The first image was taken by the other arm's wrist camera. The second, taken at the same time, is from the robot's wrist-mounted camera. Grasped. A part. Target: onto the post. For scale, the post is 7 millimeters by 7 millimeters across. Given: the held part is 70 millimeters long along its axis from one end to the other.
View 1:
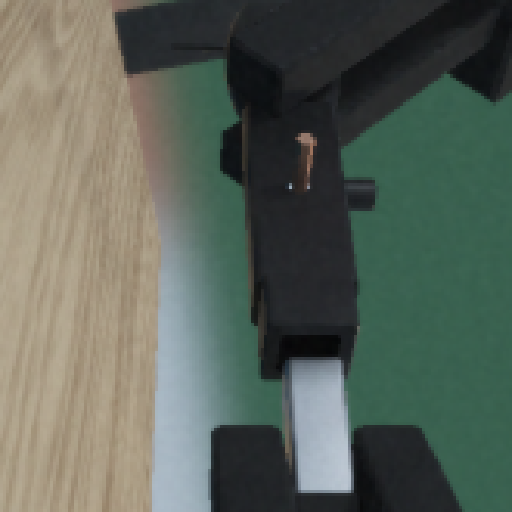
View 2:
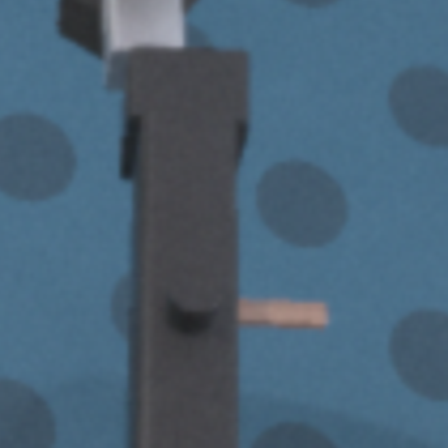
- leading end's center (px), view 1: (308, 354)
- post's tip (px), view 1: (311, 375)
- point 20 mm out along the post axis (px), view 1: (301, 252)
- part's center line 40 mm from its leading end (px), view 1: (288, 137)
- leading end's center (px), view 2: (183, 80)
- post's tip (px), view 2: (144, 71)
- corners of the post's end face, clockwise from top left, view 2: (111, 48), (186, 49), (176, 93), (104, 92)
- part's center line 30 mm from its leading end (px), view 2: (180, 363)
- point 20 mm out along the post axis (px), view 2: (153, 255)
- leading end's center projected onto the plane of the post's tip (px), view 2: (183, 76)
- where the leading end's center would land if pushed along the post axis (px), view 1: (308, 357)

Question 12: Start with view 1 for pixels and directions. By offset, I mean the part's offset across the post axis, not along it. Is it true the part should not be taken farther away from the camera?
No

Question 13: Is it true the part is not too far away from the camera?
Yes

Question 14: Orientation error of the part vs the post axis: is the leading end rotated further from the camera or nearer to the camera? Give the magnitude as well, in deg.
nearer, 3.3 degrees

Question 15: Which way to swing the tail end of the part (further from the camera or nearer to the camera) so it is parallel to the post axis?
nearer
